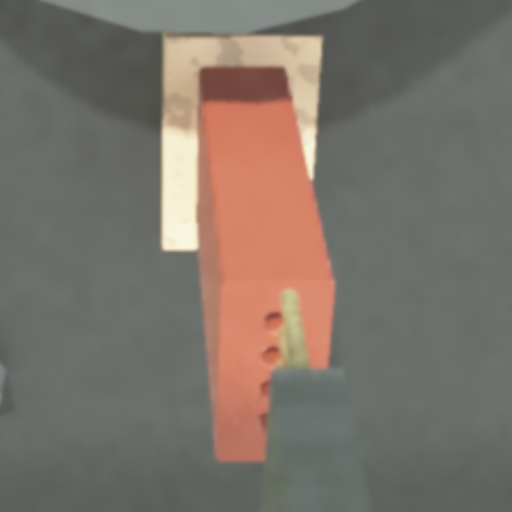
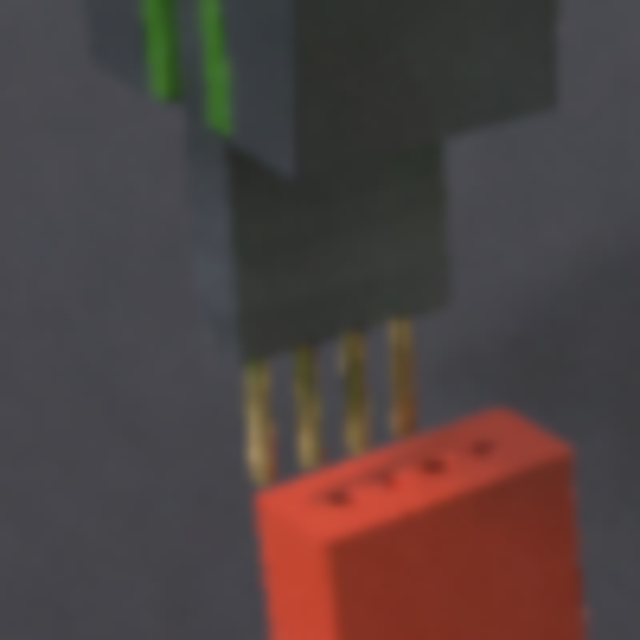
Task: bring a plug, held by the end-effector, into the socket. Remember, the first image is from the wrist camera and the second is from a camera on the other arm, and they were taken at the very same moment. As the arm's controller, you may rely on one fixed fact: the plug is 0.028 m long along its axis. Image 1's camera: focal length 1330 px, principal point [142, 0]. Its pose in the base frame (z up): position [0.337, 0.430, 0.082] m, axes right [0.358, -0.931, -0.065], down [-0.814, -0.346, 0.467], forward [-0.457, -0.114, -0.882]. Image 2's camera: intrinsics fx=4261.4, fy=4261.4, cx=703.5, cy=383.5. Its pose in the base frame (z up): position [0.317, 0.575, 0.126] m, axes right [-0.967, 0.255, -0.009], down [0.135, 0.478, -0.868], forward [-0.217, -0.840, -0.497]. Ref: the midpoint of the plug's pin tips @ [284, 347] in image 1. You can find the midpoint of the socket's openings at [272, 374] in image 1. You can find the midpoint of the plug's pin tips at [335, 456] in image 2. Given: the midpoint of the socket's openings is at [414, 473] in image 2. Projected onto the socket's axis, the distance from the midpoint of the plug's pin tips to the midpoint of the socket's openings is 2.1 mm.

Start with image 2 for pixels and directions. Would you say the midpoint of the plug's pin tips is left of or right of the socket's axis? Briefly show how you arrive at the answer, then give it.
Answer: Tip at [335, 456], socket at [414, 473]
Gap along the axis ≈ 2.1 mm
Pushed straight in, it lands at [339, 497]
Its miss has a component of 77.2 px left
Scale that way ≈ 21.59 px/mm
Offset = 77.2 / 21.59 = 3.6 mm
=> Left
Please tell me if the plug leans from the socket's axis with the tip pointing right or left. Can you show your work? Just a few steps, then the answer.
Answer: Tip at [335, 456]
10 mm back along its center line: [323, 255]
If it were straight, that would be at [313, 258]
The difference has a component of 9.5 px right
At about 22.29 px/mm, that's 9.5 / 22.29 = 0.4 mm
Its rear end leans asin(0.4 / 10) = 2° that way, so its tip points left
=> Left
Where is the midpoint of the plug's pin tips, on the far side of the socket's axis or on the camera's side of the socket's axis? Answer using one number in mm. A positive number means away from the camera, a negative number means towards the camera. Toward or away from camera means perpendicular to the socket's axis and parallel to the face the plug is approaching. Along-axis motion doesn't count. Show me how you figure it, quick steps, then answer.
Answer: Image 2: tip at [335, 456], socket at [414, 473]
Image 1: tip at [284, 347], socket at [272, 374]
Let g be the gap along the axis, d the offset away from image 2's camera, and s the offset to the right in image 2
s ≈ -3.6 mm
In image 2 it looks 1.1 mm out along the axis: 0.89 g + 0.45 d = 1.1
In image 1 it looks 0.9 mm across the axis (right is positive): 0.79 d - 0.61 s = 0.9
Solving: g = 2.1 mm, d = -1.6 mm
=> -1.6
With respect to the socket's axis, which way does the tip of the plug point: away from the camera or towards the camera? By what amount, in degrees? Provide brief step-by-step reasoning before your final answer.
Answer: Tip at [335, 456]
10 mm back along its center line: [323, 255]
If it were straight, that would be at [313, 258]
The difference has a component of 2.2 px away from the camera
At about 8.96 px/mm, that's 2.2 / 8.96 = 0.2 mm
Its rear end leans asin(0.2 / 10) = 1° that way, so its tip points towards the camera
=> Towards, 1 degree
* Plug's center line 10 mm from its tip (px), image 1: [307, 499]
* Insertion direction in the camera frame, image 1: [-0.02, -0.47, 0.88]
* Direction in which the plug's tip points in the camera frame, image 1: [-0.02, -0.51, 0.86]
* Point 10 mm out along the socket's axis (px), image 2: [395, 278]
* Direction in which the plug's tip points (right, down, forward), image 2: [0.02, 0.91, 0.41]
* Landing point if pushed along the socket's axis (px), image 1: [280, 321]
